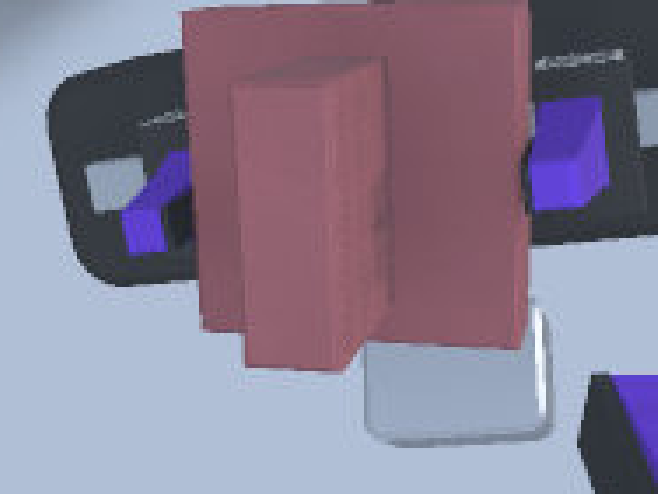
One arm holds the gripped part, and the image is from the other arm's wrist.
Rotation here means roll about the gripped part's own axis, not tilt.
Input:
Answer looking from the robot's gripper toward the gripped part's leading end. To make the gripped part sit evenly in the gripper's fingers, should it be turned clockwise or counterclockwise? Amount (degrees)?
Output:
Clockwise, 7.7 deg
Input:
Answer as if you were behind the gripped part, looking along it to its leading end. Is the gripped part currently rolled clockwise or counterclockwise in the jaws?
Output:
Counterclockwise
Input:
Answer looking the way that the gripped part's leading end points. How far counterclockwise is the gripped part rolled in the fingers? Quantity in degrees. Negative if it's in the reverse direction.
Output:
7.7
